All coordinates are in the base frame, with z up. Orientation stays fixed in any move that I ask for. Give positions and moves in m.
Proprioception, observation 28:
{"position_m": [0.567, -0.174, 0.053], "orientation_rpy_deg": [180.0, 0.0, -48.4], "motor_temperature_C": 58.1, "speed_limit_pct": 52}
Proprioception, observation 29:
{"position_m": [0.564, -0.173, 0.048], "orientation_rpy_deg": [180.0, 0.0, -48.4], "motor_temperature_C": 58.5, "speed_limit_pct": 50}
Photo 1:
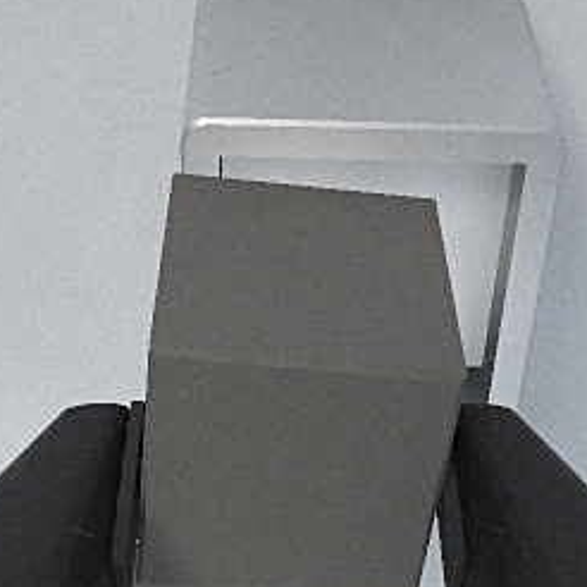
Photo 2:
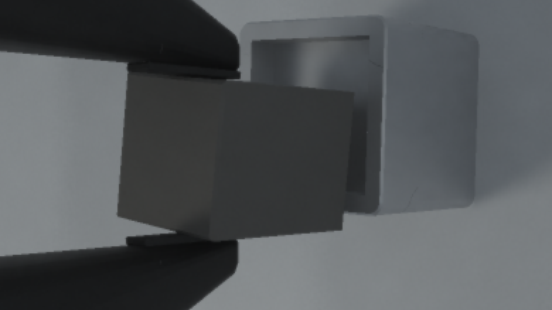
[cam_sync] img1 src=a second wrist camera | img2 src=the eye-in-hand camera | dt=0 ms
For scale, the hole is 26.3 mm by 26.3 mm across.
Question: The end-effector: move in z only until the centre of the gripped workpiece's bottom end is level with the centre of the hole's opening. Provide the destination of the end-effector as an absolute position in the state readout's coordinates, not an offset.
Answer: [0.564, -0.173, 0.047]
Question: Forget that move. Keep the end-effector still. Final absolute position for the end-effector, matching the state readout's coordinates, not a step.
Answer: [0.564, -0.173, 0.048]
